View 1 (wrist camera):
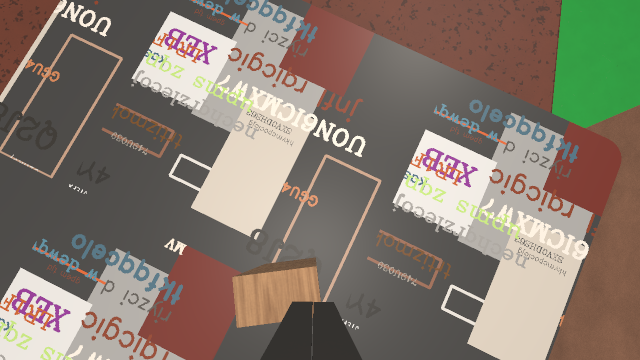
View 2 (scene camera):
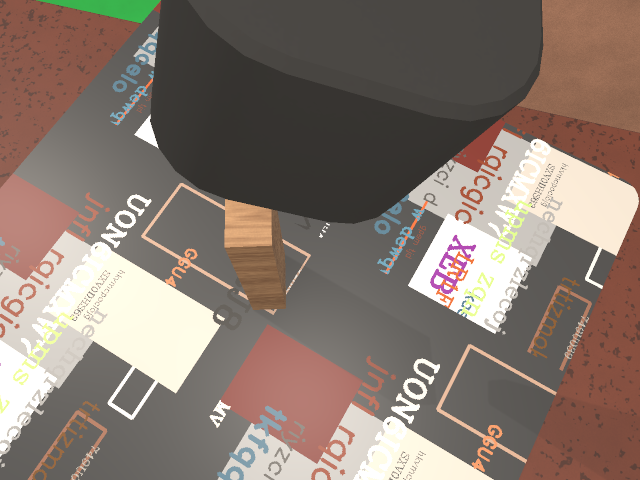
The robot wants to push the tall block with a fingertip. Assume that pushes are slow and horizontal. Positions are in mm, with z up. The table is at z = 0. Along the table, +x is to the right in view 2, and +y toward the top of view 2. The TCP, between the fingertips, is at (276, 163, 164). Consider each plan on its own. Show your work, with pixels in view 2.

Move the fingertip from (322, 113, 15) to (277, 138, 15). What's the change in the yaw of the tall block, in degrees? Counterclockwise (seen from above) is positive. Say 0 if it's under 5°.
Center of mass: (260, 251)
Path: (347, 335) to (270, 292)
Looking along the push, its line passes 8 mm left of the center of mass.
Pushing on the left turns it clockwise.
Answer: -26

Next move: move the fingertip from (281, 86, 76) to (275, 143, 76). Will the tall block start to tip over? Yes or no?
Center of mass: (260, 251)
Path: (266, 366) to (257, 249)
The push is 76 mm up, and the edge of the base is 18 mm past the center of mass.
Tipping takes table friction over about 0.2, and most tables have more.
Answer: Yes

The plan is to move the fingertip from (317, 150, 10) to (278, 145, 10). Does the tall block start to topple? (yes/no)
Center of mass: (260, 251)
Path: (338, 275) to (273, 283)
The push is 10 mm up, and the edge of the base is 10 mm past the center of mass.
Tipping takes table friction over about 1.0, and most tables have less.
Answer: no
